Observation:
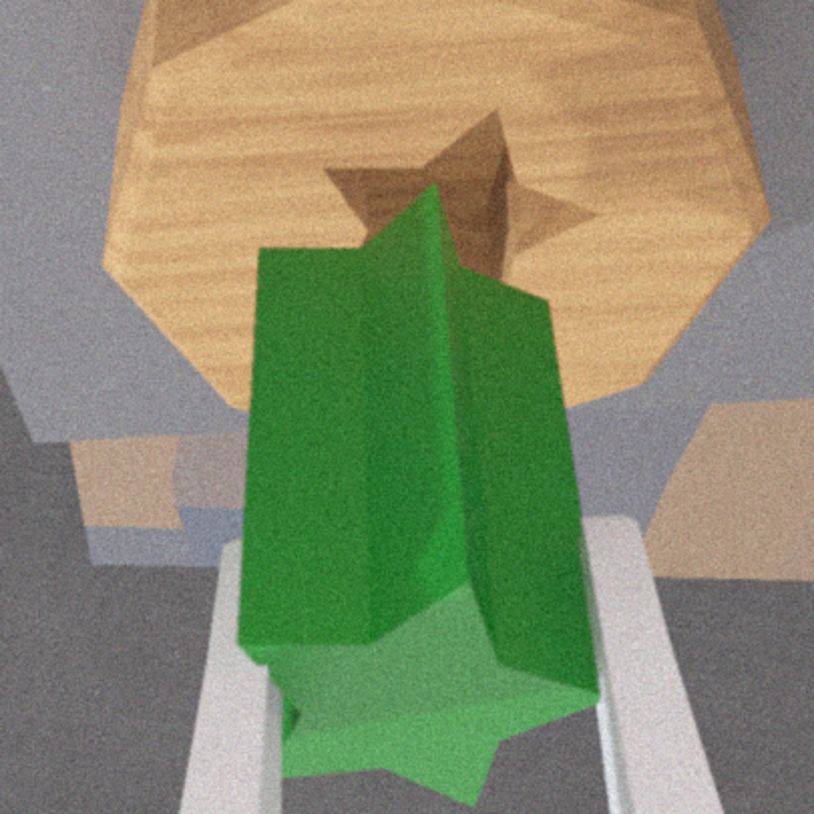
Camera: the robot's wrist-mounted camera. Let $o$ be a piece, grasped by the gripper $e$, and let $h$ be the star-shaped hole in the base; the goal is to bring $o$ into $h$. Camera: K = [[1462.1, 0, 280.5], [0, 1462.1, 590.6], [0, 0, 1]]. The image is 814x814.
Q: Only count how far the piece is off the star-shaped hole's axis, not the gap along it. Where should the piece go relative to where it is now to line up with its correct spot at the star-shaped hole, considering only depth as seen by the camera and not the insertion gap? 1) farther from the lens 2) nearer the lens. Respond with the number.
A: 1
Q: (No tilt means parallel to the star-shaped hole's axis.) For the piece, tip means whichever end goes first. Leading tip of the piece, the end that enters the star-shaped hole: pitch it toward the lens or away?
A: Toward the lens
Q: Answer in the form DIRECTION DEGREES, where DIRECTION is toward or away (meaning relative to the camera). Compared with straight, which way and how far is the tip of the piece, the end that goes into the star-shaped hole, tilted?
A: away 9.1
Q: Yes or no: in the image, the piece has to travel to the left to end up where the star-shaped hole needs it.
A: No
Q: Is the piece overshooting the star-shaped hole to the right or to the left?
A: left
